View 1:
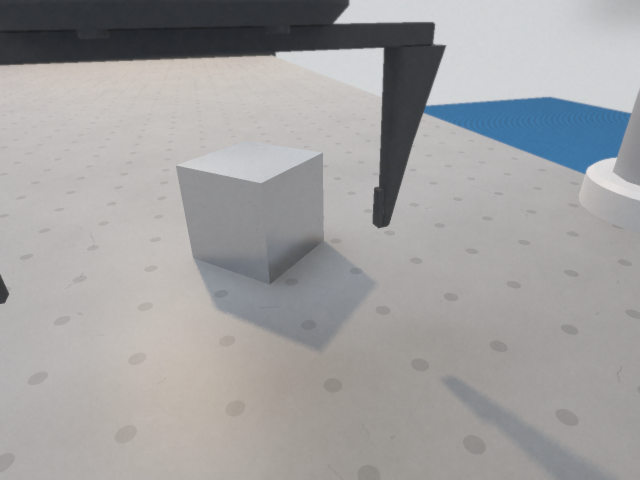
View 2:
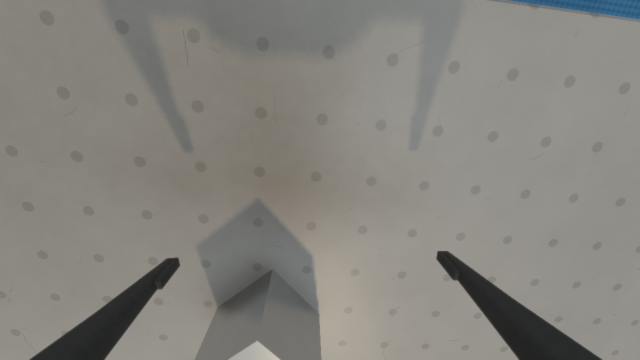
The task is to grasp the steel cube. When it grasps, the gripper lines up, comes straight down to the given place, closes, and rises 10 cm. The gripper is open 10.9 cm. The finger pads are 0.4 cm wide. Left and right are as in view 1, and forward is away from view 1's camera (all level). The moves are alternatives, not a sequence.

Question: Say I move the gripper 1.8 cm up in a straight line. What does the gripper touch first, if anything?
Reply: Nothing

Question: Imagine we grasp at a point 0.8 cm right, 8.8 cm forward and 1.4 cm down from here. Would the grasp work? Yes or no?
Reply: No

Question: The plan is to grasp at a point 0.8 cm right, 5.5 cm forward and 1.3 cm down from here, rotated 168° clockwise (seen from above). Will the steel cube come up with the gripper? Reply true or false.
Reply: false

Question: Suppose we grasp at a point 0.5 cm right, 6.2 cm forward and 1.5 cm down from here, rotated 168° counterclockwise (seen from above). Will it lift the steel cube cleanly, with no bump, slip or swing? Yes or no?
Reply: No
